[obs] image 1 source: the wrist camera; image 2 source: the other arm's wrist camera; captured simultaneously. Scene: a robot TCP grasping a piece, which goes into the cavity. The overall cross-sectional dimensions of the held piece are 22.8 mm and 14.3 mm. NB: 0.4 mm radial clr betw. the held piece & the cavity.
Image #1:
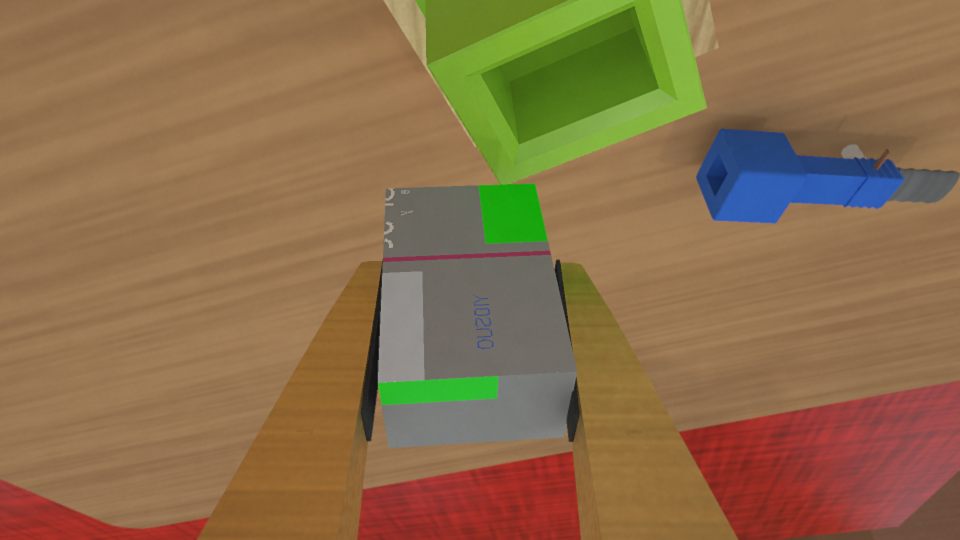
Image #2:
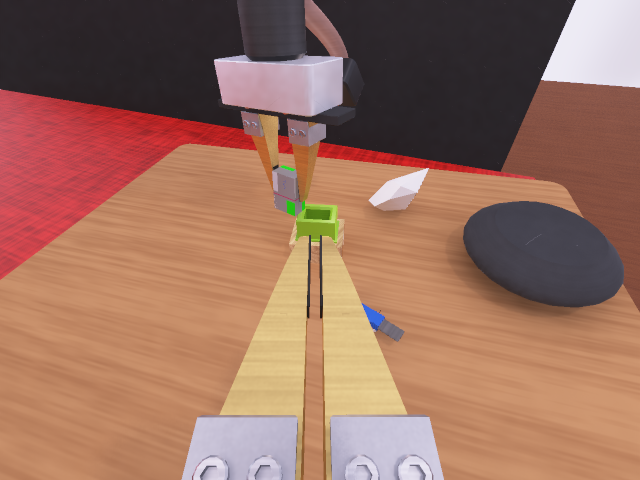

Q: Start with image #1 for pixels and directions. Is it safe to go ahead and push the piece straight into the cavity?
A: Not yet. Swing the piece's back end 5° to the far side, pivoting on its tip. Turn it 26° counterclockwise, as seen from its back end. Move the piece 20 mm right and 15 mm to the near side. Then guide it straight in.
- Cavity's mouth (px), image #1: [573, 89]
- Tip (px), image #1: [461, 221]
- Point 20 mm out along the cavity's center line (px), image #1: [597, 180]
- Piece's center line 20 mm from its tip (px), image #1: [469, 315]
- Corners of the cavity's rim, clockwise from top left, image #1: [481, 82], [637, 13], [662, 96], [520, 152]
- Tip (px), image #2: [289, 208]
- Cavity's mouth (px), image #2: [317, 212]
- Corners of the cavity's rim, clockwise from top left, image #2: [305, 207], [330, 208], [329, 218], [303, 217]
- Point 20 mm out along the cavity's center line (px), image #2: [316, 194]
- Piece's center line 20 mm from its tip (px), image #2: [289, 188]
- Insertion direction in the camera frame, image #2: [0.03, 0.73, 0.68]
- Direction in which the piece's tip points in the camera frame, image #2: [-0.04, 0.78, 0.63]
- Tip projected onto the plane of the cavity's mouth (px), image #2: [290, 217]
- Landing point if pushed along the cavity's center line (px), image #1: [458, 180]

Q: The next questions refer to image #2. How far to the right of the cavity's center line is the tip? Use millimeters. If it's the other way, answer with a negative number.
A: -25

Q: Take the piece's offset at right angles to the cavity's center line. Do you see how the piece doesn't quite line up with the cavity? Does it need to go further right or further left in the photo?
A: It needs to go further right.
